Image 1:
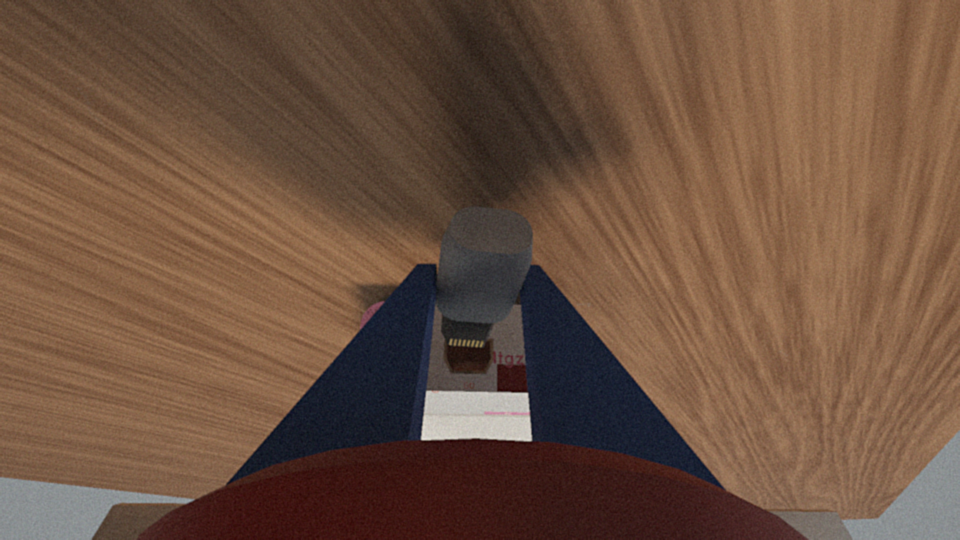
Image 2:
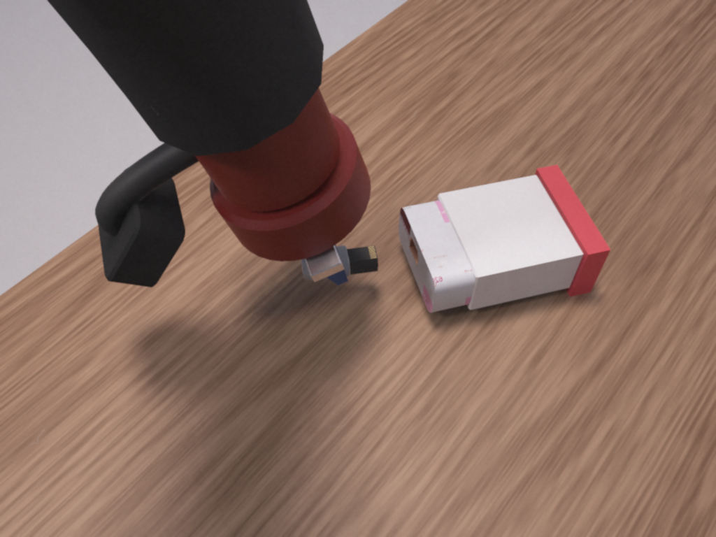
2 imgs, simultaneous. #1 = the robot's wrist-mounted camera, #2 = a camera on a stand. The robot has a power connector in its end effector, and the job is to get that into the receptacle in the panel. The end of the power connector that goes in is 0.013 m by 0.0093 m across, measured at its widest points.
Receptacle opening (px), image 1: [468, 355]
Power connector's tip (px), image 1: [465, 330]
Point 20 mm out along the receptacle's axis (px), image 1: [470, 326]
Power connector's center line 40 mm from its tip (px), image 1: [490, 235]
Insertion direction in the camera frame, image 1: [-0.04, 0.56, 0.83]
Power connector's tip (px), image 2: [376, 256]
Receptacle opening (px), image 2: [414, 250]
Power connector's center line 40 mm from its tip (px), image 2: [305, 266]
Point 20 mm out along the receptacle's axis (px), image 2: [380, 257]
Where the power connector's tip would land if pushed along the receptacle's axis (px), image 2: [415, 248]
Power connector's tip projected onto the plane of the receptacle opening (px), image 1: [464, 363]
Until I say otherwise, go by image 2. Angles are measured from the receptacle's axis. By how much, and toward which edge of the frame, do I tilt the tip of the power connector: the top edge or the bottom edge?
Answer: 4° toward the top edge
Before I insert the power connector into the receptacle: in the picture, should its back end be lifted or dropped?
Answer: Dropped
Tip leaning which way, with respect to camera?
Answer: Toward the camera.
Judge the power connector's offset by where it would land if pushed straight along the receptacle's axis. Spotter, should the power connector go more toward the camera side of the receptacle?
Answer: No
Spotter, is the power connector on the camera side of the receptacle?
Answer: Yes
